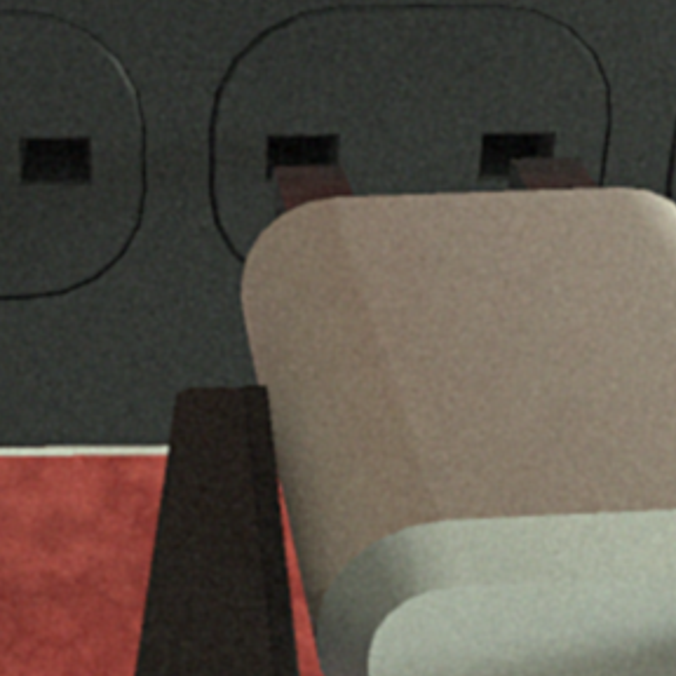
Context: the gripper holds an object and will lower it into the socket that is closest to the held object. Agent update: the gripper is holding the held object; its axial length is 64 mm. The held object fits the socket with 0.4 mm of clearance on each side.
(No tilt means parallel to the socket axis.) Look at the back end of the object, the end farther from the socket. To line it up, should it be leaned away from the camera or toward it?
Toward it
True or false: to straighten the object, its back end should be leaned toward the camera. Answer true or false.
true
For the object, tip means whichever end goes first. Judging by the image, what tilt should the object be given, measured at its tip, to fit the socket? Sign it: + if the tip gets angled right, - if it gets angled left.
3.1°
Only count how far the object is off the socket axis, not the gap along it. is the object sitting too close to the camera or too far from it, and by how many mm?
too close to the camera, 5.4 mm
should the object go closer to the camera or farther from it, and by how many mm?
farther from the camera, 5.4 mm
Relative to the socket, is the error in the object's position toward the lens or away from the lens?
Toward the lens
